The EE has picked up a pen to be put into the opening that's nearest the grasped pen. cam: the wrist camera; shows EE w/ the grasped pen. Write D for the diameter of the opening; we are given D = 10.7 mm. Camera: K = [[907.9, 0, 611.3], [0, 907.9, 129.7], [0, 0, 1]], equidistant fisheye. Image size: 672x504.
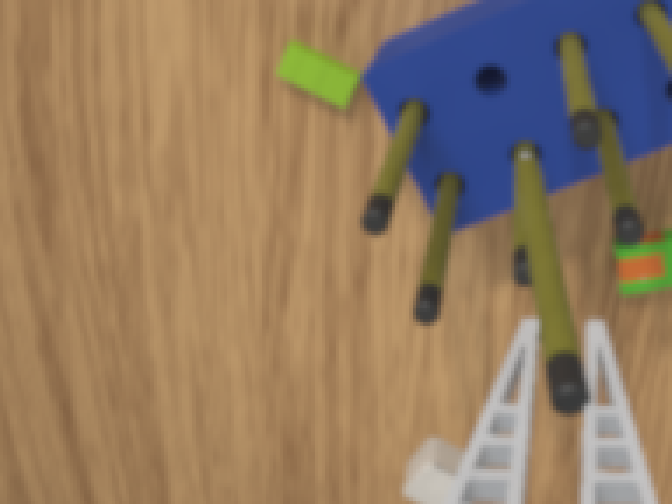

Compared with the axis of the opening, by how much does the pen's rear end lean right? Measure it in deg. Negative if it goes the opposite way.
3.8
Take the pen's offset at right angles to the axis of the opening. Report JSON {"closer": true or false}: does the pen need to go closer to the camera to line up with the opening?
{"closer": true}
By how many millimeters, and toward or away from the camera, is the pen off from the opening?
9.3 mm away from the camera.
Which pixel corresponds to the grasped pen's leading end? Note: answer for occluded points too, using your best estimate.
(525, 150)
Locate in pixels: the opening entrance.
(491, 80)
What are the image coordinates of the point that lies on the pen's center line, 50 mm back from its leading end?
(538, 228)
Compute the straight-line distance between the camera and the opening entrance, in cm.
29.6 cm
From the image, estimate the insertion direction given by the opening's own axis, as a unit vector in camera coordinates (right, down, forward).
[-0.09, -0.33, 0.94]
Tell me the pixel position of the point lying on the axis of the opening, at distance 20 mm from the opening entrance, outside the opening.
(488, 99)
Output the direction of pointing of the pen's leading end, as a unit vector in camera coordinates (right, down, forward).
[-0.15, -0.35, 0.92]
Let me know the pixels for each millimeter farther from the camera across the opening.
3.0
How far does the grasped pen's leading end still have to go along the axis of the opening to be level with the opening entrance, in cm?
Can't tell exactly at this size: roughly 1.40 to 4.50 cm. A closer look would settle it.
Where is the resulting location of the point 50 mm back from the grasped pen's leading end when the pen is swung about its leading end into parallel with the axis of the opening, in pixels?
(525, 225)
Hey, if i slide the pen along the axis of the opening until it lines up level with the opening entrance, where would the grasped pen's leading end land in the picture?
(525, 110)
